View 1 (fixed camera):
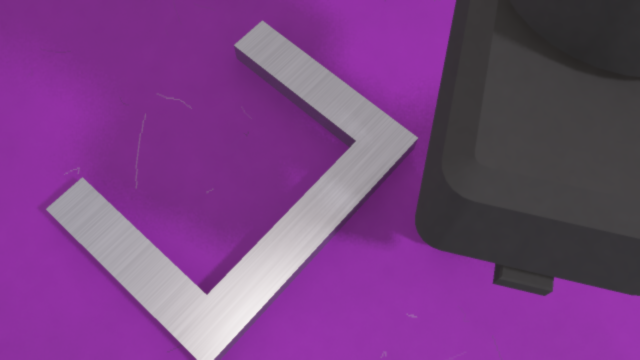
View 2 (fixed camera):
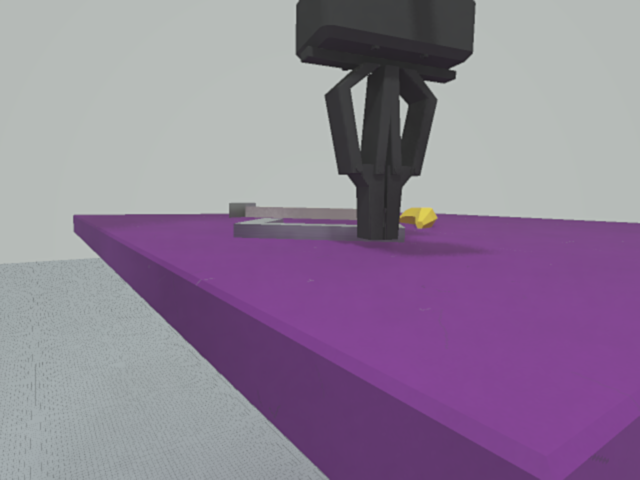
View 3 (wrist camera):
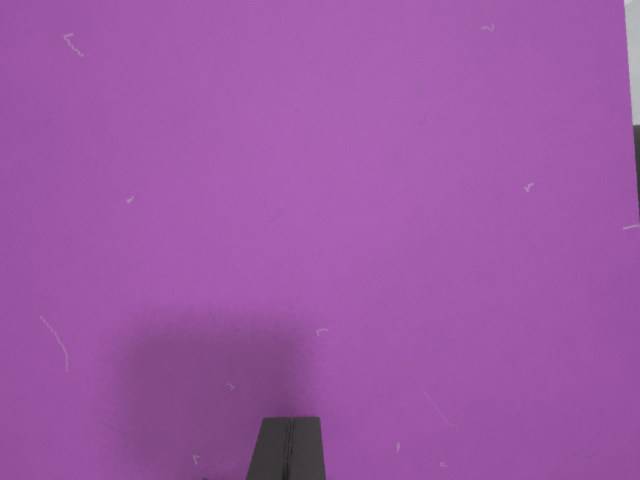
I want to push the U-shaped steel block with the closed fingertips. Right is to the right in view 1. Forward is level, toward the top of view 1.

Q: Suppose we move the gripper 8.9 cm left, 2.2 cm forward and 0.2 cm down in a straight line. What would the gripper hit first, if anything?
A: The U-shaped steel block
